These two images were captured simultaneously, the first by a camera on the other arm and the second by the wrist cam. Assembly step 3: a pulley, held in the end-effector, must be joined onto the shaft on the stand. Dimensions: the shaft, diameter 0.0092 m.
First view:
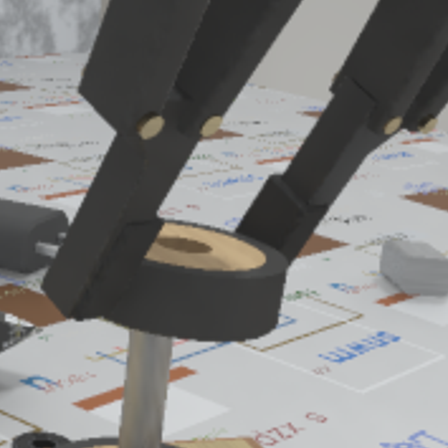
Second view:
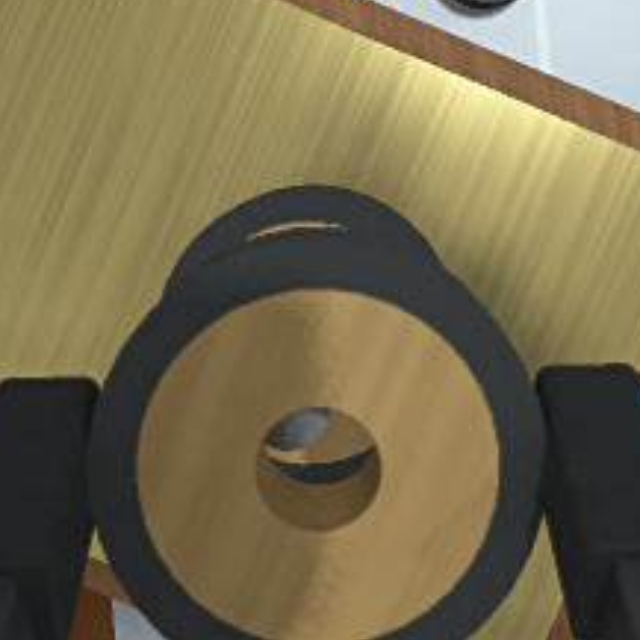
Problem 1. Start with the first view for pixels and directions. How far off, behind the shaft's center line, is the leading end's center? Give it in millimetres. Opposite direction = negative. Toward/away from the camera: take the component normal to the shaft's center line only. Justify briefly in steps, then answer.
The first view: leading end at [173, 306], shaft at [154, 311]
The second view: leading end at [320, 430], shaft at [286, 408]
Let g be the gap along the axis, d the offset away from the first view's camera, and s the offset to the right in the first view
s ≈ 3.9 mm
In the first view it looks 1.4 mm out along the axis: 0.95 g + 0.31 d = 1.4
In the second view it looks 1.0 mm out along the axis: 0.24 g - 0.84 d + 0.49 s = 1.0
Solving: g = 1.0 mm, d = 1.4 mm
Answer: 1.4
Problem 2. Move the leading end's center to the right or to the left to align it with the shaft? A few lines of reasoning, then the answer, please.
Leading end at [173, 306], shaft at [154, 311]
Gap along the axis ≈ 1.1 mm
Pushed straight on, it lands at [173, 311]
Its miss has a component of 19.1 px to the right
Scale that way ≈ 4.87 px/mm
Offset = 19.1 / 4.87 = 3.9 mm
Answer: Left
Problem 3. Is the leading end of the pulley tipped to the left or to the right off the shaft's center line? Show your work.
Leading end at [173, 306]
10 mm back along its center line: [181, 260]
If it were straight, that would be at [178, 260]
The difference has a component of 2.1 px to the right
At about 4.93 px/mm, that's 2.1 / 4.93 = 0.4 mm
Its rear end leans asin(0.4 / 10) = 2° that way, so its leading end points to the left
Answer: Left
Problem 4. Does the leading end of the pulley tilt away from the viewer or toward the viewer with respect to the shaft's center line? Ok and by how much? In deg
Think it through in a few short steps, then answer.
Leading end at [173, 306]
10 mm back along its center line: [181, 260]
If it were straight, that would be at [178, 260]
The difference has a component of 0.2 px away from the viewer
At about 1.31 px/mm, that's 0.2 / 1.31 = 0.2 mm
Its rear end leans asin(0.2 / 10) = 1° that way, so its leading end points toward the viewer
Answer: Toward, 1°
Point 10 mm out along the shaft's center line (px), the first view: [159, 265]
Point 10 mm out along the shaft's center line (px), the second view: [278, 432]
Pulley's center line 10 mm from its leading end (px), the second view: [318, 458]
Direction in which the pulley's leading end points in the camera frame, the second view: [-0.02, -0.05, 1.00]
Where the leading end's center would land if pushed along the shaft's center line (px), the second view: [320, 427]
